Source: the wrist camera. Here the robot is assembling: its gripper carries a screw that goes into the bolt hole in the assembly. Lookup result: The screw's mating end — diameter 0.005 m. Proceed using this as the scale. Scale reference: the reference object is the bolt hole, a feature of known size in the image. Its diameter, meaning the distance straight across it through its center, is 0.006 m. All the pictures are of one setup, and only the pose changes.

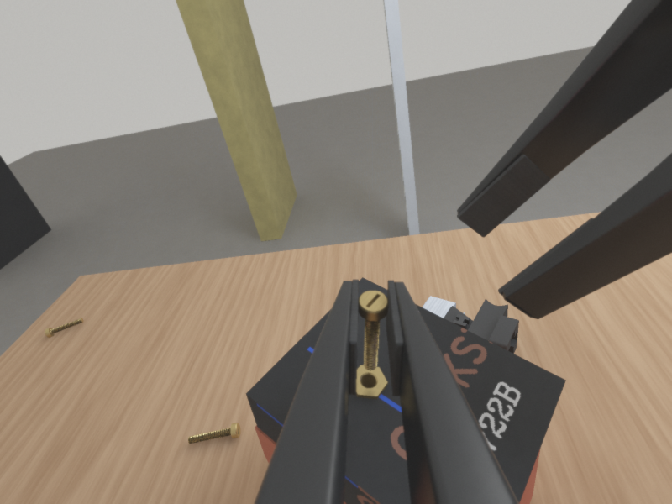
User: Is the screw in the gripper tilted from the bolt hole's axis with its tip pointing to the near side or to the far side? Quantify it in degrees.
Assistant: 1 deg to the near side
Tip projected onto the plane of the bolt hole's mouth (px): x=369, y=381

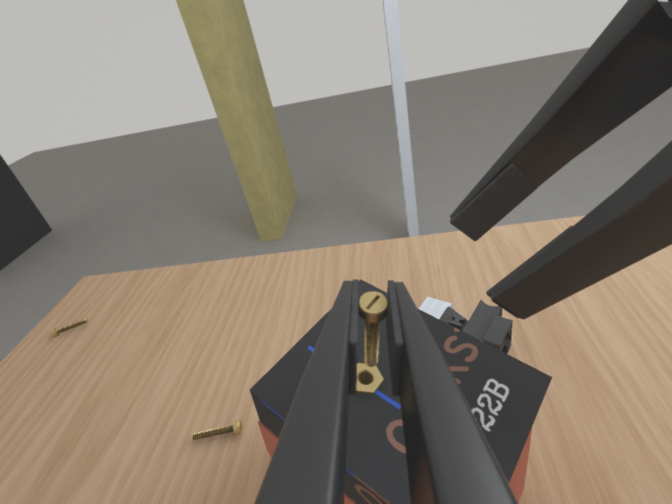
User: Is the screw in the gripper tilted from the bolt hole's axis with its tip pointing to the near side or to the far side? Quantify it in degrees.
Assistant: 3 deg to the far side
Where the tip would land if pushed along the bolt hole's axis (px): x=369, y=386

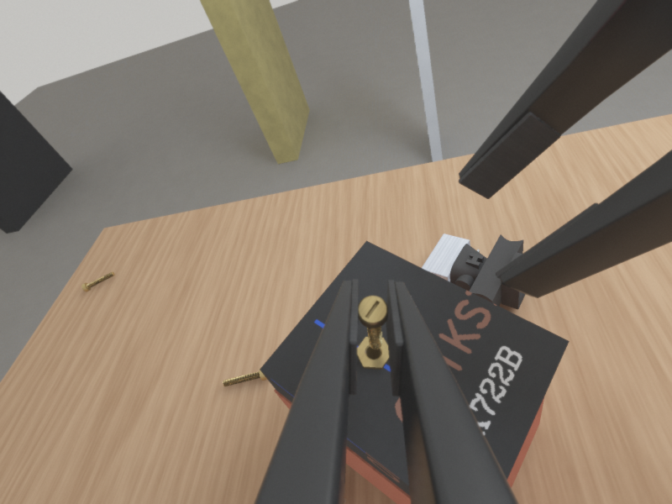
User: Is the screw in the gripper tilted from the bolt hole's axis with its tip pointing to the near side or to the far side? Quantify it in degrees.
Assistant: 6 deg to the far side
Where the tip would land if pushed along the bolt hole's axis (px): x=376, y=351

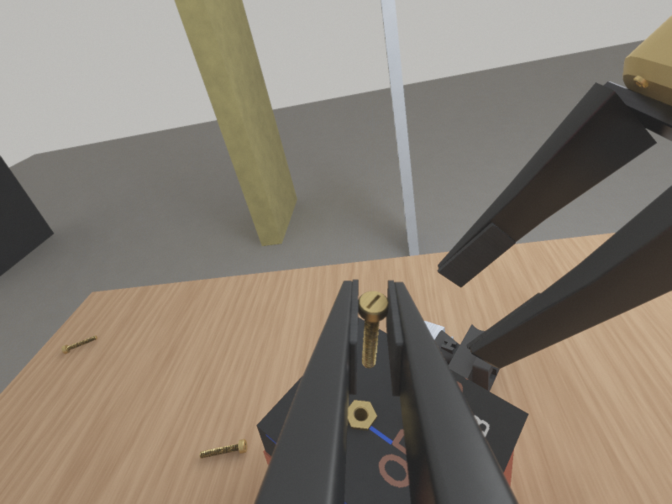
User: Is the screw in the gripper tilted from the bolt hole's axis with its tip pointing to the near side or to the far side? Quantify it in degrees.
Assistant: 2 deg to the far side
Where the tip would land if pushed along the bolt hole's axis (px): x=366, y=421

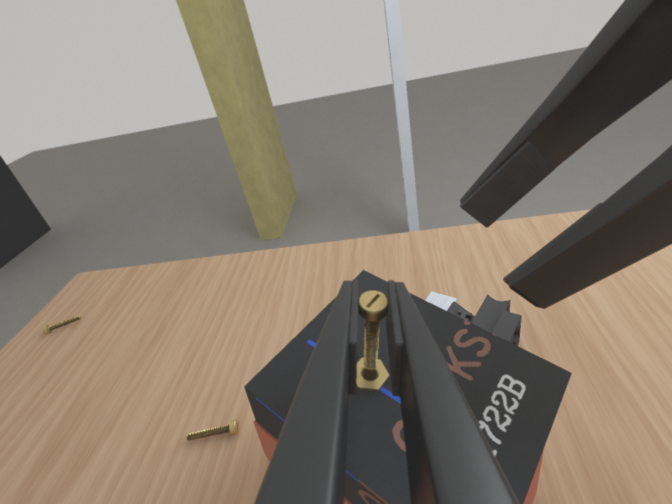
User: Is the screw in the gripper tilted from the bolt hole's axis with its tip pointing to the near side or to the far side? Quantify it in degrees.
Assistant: 0 deg
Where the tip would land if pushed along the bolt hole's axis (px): x=369, y=373

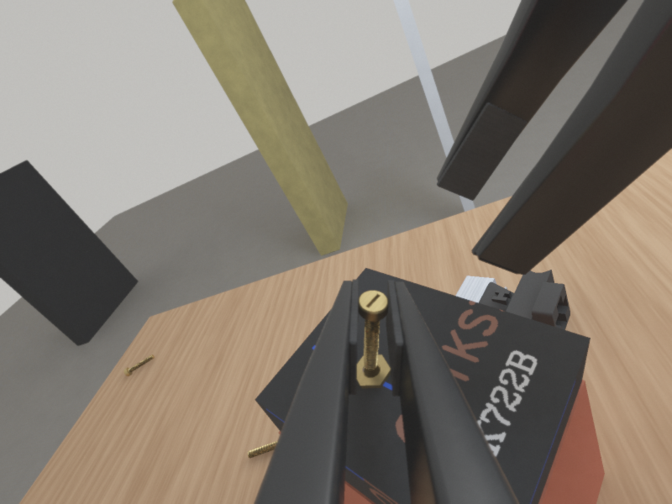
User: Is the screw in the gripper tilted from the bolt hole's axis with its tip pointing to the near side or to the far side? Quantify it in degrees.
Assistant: 5 deg to the far side
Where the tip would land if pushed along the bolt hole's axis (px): x=372, y=369

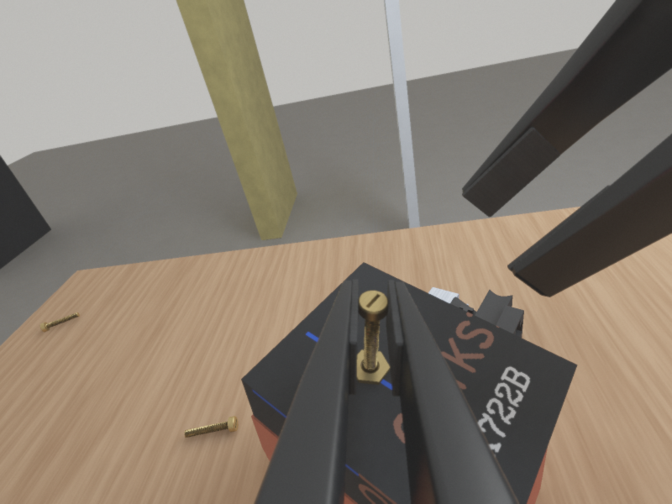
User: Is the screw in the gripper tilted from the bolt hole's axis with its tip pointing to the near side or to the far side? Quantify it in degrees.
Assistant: 0 deg
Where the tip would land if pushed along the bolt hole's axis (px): x=370, y=364
